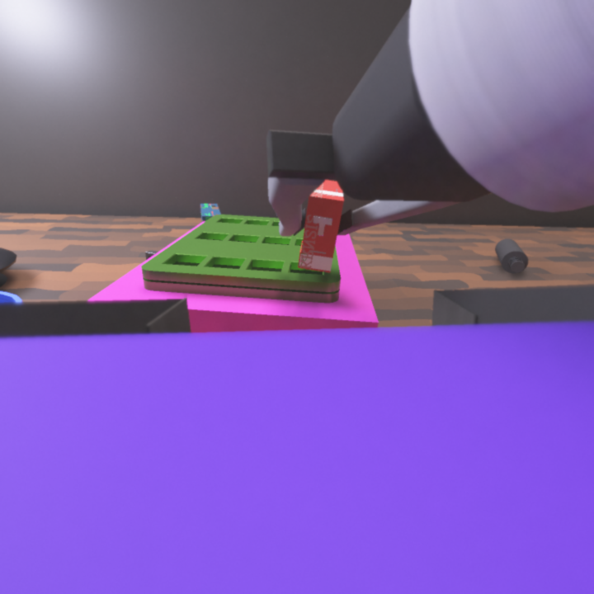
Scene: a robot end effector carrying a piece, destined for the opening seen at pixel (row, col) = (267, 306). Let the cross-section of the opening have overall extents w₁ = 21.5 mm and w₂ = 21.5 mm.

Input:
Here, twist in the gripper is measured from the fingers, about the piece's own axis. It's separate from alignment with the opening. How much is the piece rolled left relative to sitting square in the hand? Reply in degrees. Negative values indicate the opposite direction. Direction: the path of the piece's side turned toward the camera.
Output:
18.6

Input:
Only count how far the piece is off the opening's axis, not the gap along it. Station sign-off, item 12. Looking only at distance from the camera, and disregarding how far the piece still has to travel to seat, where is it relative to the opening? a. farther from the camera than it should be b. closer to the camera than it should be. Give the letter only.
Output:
b

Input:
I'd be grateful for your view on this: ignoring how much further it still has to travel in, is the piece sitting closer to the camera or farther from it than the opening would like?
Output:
closer

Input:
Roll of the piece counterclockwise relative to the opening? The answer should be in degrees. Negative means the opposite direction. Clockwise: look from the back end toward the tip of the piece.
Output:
-1.2

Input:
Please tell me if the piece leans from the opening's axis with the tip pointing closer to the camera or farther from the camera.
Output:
farther
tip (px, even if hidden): (314, 264)
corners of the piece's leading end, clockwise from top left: (300, 256), (329, 260), (329, 272), (298, 267)
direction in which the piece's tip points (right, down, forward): [-0.13, 0.87, 0.47]
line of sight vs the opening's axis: 70.6°
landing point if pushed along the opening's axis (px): (313, 273)
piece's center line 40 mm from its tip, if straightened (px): (319, 197)
